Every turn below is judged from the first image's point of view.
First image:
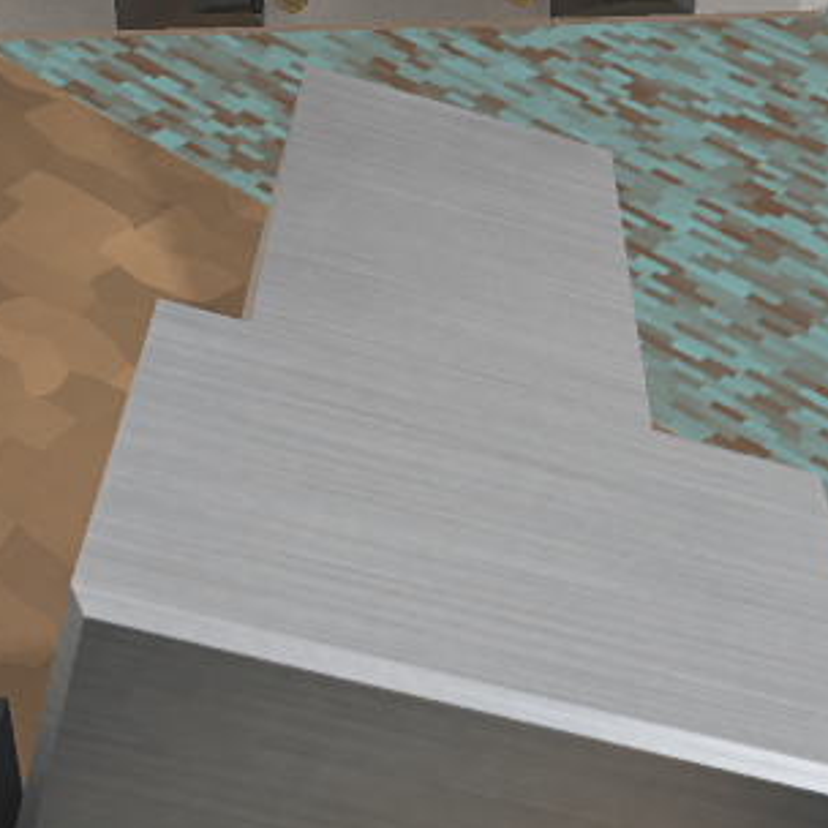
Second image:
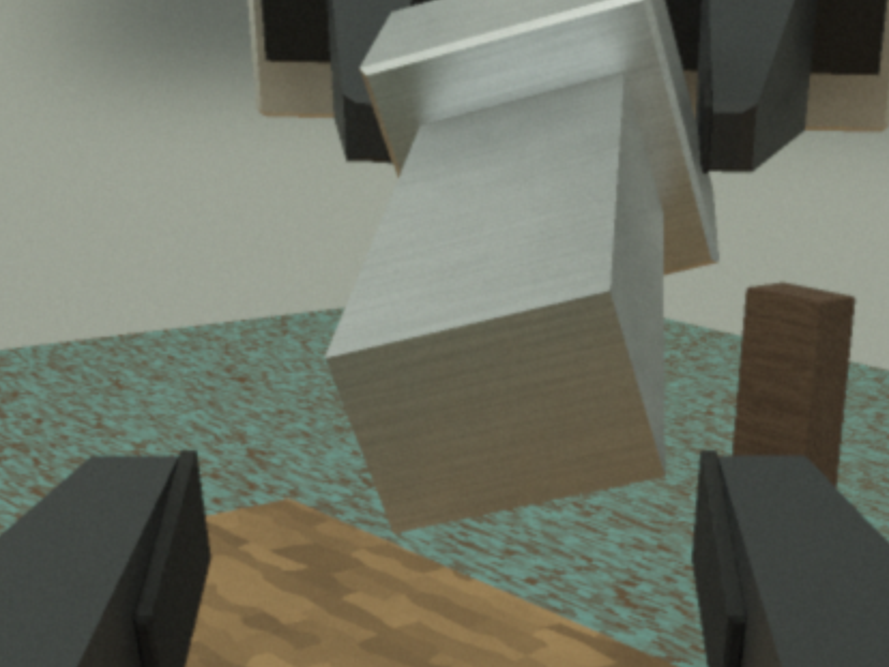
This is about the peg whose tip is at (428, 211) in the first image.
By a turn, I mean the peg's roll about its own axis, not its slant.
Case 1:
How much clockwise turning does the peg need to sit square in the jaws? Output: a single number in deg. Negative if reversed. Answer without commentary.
-17

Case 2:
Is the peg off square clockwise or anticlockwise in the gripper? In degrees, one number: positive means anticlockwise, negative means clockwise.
-17
